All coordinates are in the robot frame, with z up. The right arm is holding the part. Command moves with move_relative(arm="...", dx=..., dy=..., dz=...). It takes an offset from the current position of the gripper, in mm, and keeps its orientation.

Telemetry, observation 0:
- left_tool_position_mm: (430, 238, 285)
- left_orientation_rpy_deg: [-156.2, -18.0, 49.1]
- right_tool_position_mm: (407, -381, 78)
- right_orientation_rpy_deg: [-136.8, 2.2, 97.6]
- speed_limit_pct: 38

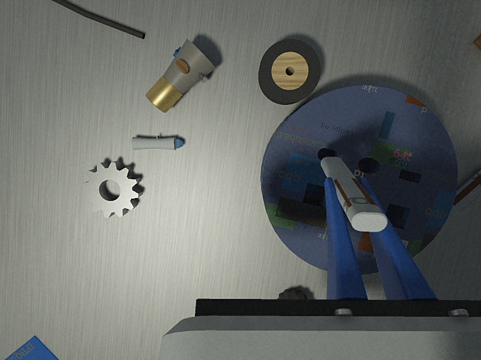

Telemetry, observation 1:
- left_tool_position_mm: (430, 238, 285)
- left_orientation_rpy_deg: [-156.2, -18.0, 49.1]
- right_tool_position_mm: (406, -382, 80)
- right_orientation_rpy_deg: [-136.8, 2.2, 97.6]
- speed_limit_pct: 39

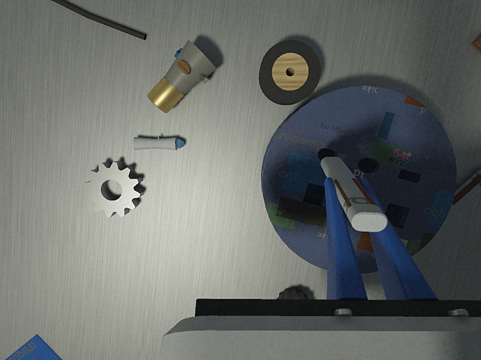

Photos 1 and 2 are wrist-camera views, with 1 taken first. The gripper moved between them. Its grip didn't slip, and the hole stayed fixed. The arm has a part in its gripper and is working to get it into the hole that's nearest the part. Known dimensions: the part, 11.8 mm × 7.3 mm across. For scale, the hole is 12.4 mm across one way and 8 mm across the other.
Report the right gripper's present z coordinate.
80 mm
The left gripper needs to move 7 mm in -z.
move_relative(arm="left", dx=0, dy=0, dz=-7)
